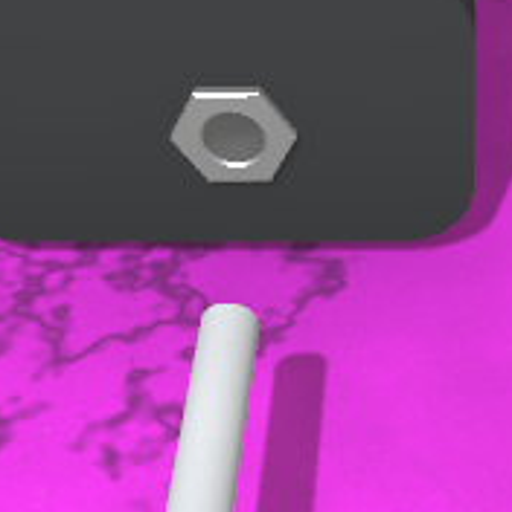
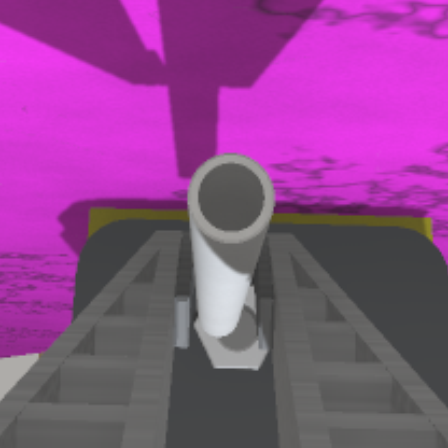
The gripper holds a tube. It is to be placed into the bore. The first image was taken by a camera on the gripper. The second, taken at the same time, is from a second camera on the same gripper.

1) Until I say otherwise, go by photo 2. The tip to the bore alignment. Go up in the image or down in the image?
up

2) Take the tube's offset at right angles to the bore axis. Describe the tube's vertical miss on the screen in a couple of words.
Too far down

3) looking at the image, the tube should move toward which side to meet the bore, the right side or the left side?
the right side

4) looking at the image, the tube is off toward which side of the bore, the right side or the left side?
the left side

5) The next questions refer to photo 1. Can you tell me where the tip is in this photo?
(230, 323)

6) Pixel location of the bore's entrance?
(232, 139)

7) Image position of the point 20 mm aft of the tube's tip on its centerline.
(212, 431)

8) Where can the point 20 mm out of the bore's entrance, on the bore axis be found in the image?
(218, 219)

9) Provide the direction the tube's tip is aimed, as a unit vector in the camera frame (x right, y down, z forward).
[0.00, -0.73, 0.68]

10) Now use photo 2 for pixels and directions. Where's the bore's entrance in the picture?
(237, 325)

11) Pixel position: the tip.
(218, 313)

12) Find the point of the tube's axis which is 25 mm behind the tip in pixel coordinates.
(220, 301)

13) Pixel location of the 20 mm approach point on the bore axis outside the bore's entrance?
(239, 318)

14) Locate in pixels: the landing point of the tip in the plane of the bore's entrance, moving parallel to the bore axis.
(217, 330)

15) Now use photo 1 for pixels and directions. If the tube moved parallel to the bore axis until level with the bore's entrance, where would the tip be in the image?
(260, 134)

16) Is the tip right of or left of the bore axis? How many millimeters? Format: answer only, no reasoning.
right, 4 mm

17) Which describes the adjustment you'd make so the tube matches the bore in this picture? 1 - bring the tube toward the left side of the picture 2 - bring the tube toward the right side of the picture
1
